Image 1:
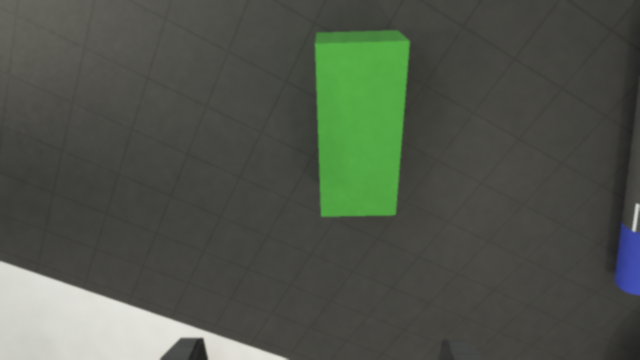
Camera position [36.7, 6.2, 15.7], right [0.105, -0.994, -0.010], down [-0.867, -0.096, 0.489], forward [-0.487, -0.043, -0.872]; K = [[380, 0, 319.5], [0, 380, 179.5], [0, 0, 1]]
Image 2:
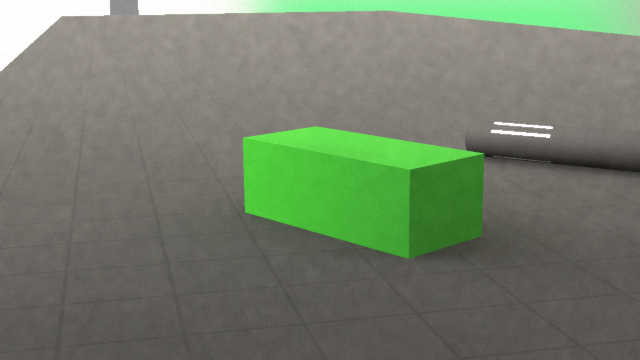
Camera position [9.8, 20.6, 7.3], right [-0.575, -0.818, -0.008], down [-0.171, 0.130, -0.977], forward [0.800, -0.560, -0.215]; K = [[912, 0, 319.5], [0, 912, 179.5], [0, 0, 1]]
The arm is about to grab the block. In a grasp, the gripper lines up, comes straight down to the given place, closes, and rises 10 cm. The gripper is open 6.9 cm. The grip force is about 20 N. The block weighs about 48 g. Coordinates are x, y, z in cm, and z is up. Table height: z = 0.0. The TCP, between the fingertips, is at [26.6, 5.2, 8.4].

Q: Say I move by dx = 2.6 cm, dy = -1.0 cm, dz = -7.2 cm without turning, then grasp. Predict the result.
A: It's held firmly, and lifts cleanly.

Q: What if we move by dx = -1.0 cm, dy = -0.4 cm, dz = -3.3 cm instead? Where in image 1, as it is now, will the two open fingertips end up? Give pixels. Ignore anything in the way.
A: [242, 295] and [419, 296]

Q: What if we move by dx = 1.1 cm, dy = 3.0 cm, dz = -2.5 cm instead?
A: [138, 262] and [341, 263]

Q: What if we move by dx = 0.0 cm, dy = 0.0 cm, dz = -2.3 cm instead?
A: [225, 297] and [421, 298]

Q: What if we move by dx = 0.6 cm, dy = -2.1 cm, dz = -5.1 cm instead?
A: [292, 239] and [460, 240]

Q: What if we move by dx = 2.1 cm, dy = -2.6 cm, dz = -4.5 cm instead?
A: [306, 218] and [488, 219]
